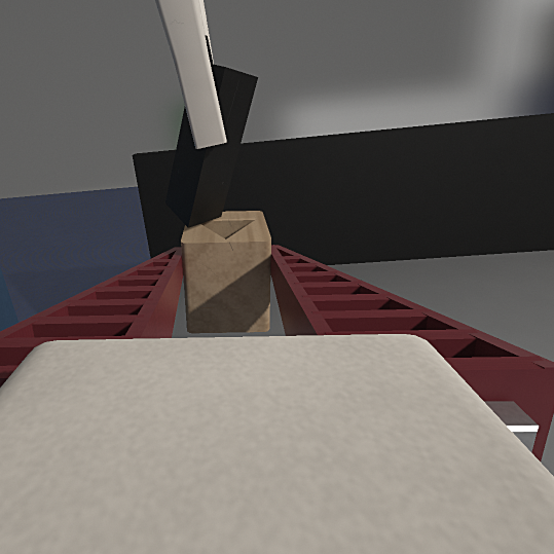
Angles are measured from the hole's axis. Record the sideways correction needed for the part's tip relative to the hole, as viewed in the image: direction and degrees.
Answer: Right, 15°
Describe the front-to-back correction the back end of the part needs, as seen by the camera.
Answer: Leaning away from the camera
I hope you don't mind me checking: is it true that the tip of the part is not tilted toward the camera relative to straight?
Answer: Yes
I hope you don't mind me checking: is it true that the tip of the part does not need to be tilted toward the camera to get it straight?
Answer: No
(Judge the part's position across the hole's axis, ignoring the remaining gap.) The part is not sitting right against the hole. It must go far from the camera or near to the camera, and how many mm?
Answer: Near to the camera, by 4 mm.
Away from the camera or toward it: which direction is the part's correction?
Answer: Toward the camera.
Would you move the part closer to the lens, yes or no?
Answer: Yes
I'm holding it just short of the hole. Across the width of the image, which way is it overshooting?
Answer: To the left.
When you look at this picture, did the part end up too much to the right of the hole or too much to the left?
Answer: left
